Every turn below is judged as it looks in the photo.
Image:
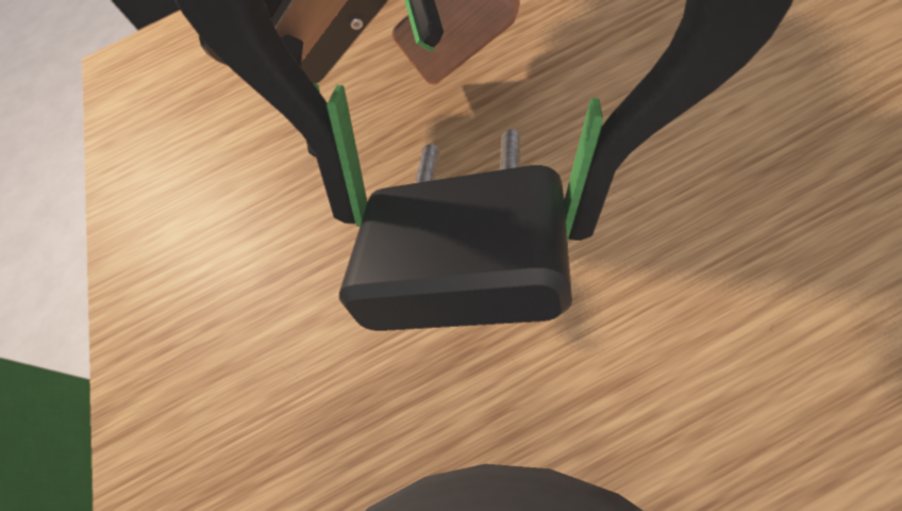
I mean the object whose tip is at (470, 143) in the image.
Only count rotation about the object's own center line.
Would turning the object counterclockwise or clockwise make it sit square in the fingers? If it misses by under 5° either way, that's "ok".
Clockwise

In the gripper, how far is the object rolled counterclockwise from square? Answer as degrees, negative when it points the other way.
16
